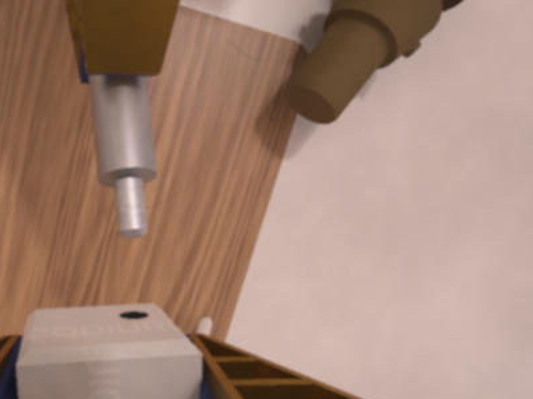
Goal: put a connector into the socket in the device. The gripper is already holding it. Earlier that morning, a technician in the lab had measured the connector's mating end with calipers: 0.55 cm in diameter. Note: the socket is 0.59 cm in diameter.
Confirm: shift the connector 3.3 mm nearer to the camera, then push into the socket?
Not yet. That move goes the wrong way. Swing the connector's tail end 4.8° to the right and 16.9° nearer to the camera, pivoting on its tip. Move the connector 3.3 mm further from the camera. Then slide it straight in.
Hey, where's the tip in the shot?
(133,236)
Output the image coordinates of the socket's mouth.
(133,315)
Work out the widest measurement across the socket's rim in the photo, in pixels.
30 px
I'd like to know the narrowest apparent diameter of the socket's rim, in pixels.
8 px
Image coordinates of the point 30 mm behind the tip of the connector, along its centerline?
(118,80)
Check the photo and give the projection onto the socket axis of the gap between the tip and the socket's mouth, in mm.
15.9 mm
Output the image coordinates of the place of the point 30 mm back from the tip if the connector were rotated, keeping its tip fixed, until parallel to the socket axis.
(131,57)
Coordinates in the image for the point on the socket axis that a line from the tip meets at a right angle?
(133,235)
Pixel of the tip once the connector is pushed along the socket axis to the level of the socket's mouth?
(133,319)
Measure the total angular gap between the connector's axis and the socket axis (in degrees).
17.6°
